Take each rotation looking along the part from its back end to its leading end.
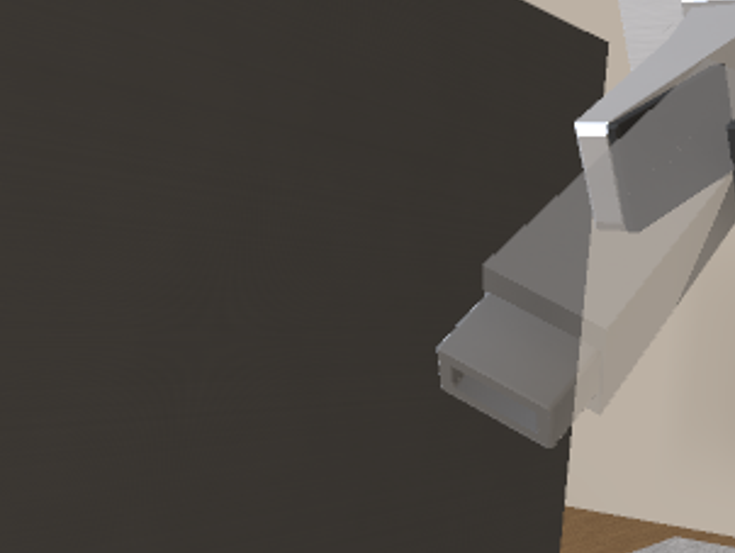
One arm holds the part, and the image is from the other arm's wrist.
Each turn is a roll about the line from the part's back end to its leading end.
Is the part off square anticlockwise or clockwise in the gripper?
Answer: Anticlockwise

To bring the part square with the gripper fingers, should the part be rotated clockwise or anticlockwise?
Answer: Clockwise
